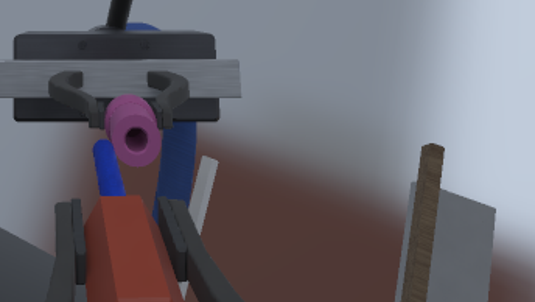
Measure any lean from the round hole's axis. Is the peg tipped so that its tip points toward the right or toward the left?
Its tip points toward the left.
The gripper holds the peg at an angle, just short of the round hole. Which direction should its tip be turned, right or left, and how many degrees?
Right, 4 degrees
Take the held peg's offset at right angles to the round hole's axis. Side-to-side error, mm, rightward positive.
-10 mm
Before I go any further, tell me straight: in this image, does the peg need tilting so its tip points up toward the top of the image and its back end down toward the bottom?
No
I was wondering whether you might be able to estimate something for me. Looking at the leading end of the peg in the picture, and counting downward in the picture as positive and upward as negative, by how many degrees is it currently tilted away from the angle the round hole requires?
-11°
